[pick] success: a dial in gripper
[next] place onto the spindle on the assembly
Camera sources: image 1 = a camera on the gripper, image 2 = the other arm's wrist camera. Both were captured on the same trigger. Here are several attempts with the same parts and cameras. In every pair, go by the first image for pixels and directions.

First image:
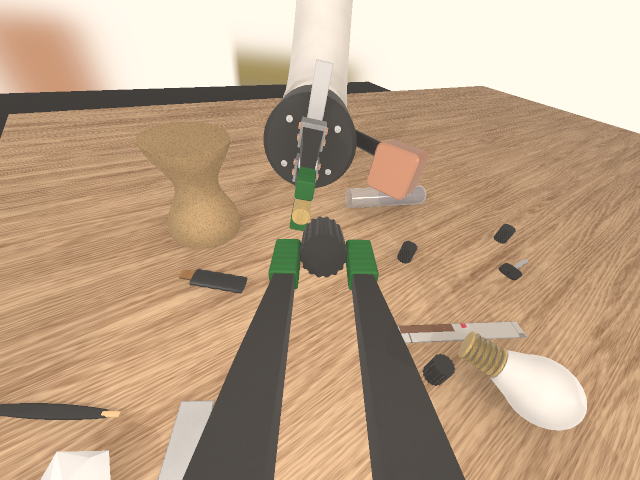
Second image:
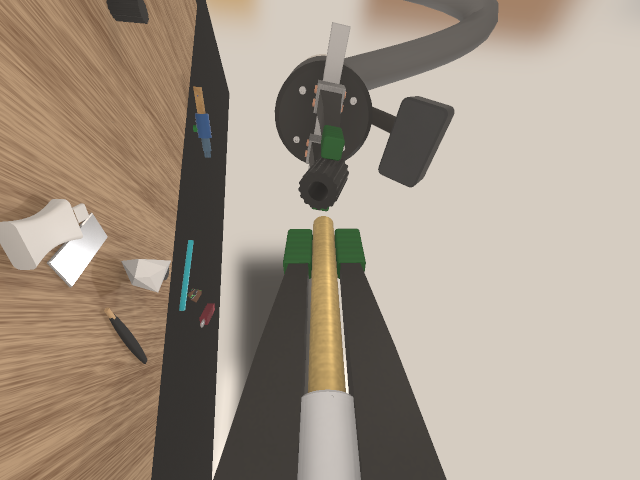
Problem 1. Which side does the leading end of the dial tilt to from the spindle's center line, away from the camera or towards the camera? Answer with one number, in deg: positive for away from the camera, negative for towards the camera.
16
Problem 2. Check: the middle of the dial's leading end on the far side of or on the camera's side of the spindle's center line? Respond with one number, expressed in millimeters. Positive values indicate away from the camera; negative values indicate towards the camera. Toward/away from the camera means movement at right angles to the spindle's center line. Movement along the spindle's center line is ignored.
3.3
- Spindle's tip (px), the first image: (300, 217)
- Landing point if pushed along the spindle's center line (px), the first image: (322, 224)

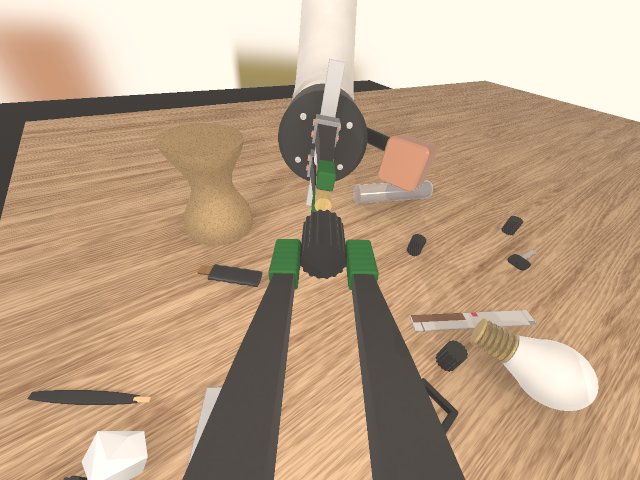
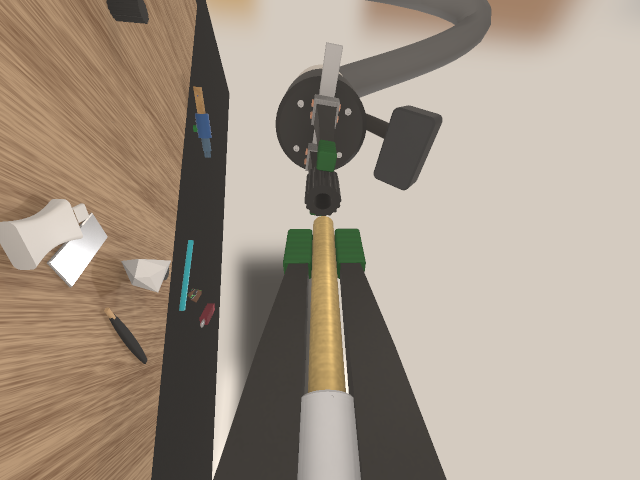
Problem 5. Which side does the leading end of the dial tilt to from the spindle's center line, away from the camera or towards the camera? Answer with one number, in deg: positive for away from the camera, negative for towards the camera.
0
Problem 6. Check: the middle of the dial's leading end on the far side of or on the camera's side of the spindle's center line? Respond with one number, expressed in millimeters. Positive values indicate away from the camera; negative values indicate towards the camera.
0.0
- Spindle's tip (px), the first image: (323, 205)
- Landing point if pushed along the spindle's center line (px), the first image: (323, 205)
